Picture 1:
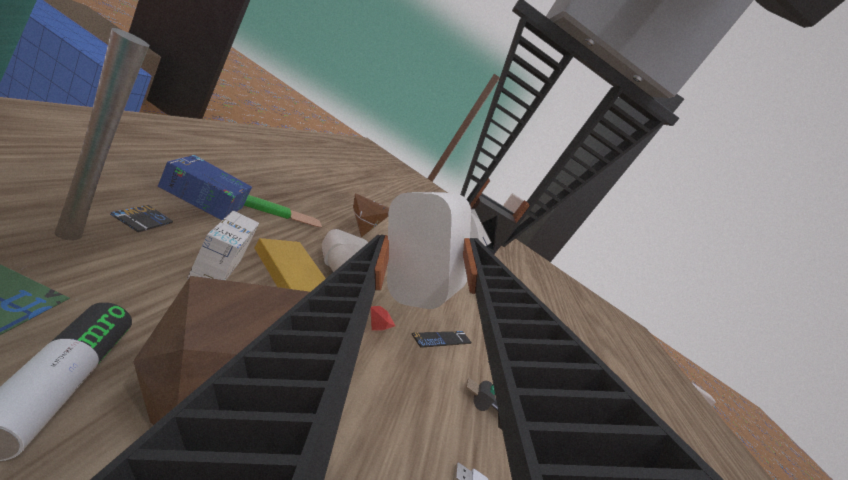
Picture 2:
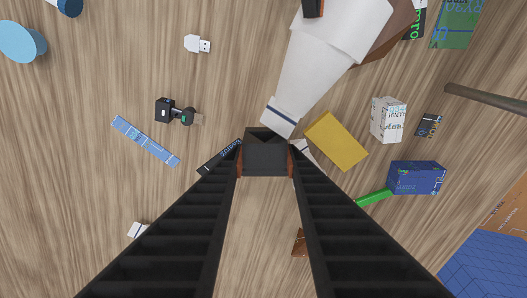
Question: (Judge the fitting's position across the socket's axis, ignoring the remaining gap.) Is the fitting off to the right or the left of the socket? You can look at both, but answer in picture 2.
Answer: It's off to the right.

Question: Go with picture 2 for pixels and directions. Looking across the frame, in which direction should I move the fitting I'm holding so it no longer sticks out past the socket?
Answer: To the left.

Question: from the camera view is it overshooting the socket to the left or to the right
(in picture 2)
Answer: to the right

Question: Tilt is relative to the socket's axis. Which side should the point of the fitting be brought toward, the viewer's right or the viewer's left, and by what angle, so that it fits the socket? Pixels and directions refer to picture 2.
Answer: The viewer's right, 26°

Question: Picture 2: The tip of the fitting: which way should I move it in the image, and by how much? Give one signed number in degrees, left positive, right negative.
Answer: -26°

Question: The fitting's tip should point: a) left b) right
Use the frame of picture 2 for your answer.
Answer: b

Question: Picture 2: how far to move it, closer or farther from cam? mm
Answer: closer, 1 mm

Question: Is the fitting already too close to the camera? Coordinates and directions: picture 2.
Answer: No
